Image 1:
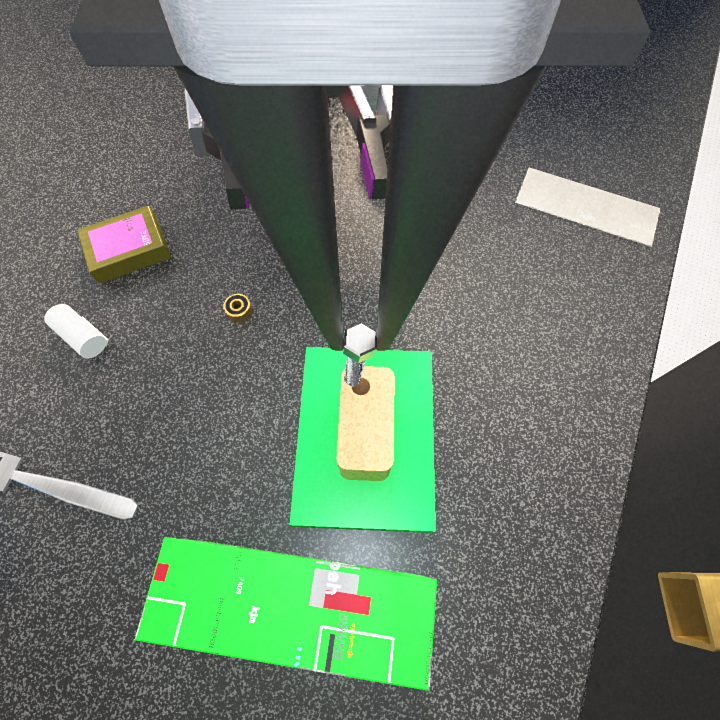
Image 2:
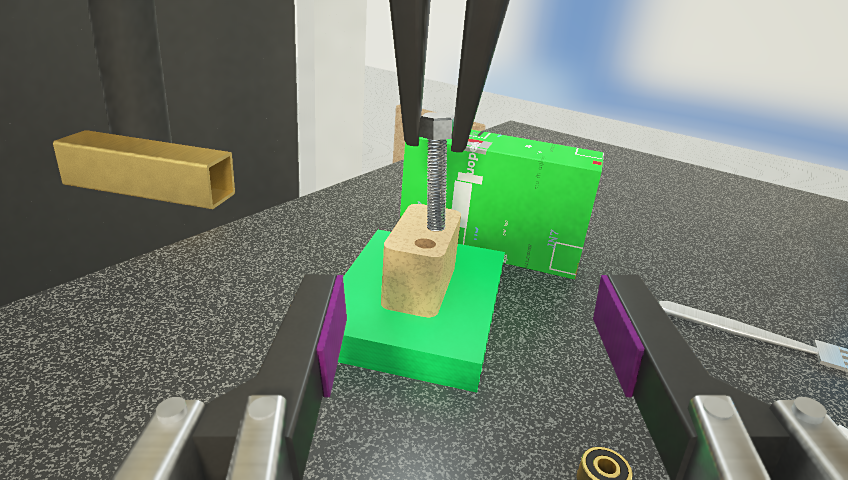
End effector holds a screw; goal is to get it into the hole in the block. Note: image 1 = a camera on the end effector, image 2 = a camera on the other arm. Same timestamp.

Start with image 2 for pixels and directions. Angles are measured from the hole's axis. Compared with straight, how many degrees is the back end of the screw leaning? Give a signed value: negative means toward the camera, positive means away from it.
+2°

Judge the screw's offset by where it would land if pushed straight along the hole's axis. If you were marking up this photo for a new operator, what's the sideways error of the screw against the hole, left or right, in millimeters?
Right, 4.0 mm

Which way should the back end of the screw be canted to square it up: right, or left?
It should be canted right.

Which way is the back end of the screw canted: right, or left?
It's canted left.

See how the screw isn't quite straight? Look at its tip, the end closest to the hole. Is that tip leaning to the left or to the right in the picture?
Right

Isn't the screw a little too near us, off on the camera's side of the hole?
Yes
